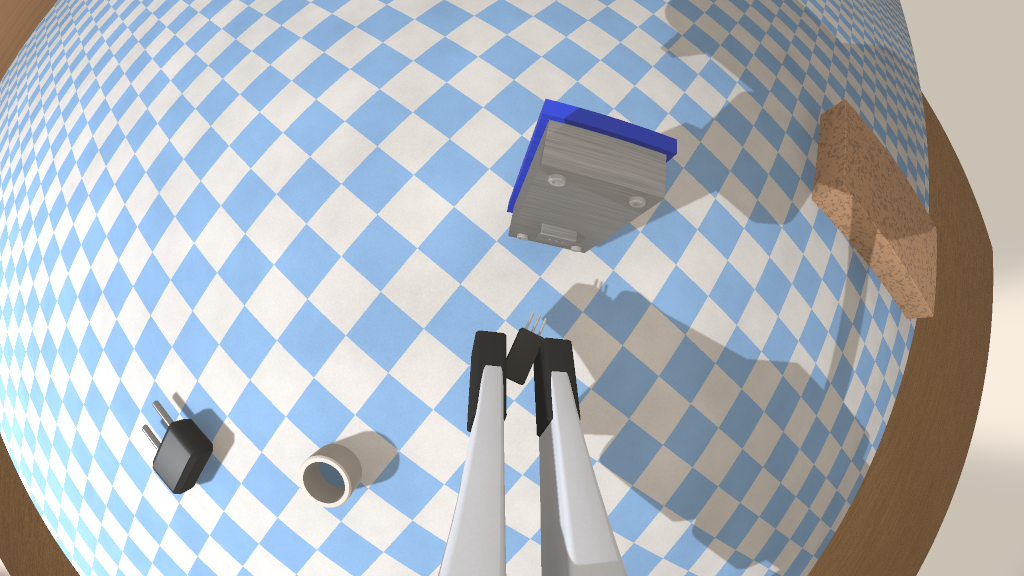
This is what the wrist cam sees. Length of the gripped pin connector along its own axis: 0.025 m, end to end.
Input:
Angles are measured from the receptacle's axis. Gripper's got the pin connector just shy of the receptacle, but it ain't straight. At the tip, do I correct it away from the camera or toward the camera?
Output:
Toward

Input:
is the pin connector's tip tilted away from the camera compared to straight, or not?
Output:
yes

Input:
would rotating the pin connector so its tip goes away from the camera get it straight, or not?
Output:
no

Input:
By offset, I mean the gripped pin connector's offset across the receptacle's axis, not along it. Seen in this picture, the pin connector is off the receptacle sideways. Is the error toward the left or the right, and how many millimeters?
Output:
Toward the left, 1.2 mm

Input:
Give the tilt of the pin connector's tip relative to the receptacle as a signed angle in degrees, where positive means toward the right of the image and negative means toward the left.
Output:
+13°
